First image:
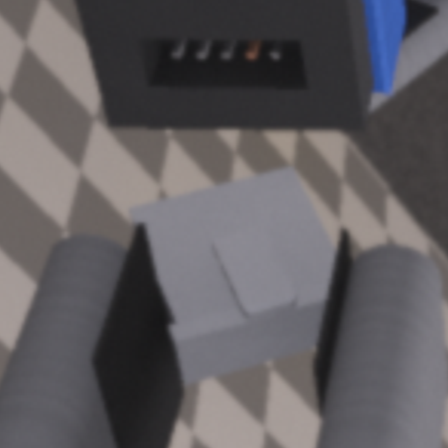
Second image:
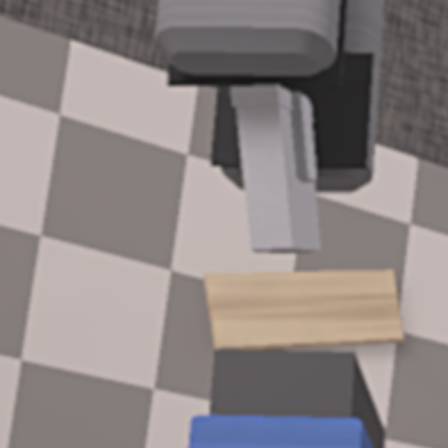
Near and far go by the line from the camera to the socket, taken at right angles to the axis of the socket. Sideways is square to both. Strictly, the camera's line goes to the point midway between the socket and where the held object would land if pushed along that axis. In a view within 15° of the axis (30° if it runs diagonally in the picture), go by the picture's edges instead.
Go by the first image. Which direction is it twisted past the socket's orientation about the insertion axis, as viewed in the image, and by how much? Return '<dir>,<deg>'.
clockwise,2
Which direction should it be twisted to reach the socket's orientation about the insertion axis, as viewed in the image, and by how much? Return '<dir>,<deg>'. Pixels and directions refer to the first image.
counterclockwise,2
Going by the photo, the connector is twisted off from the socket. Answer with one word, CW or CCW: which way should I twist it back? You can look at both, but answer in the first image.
CCW
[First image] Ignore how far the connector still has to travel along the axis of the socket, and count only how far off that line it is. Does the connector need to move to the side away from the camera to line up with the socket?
No
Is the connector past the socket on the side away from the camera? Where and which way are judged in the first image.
Yes
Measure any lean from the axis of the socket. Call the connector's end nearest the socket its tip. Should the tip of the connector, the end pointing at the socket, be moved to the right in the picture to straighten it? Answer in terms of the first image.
Yes
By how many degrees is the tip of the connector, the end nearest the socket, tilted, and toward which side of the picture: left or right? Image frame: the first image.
26° to the left
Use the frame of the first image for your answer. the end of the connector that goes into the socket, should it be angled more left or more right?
right
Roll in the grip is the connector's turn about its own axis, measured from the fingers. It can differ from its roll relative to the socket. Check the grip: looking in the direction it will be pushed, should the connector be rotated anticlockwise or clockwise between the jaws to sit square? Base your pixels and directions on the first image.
It should be rotated anticlockwise between the jaws.
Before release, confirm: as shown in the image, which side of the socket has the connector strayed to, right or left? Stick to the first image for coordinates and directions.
Right
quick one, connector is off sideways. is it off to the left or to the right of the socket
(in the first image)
to the right
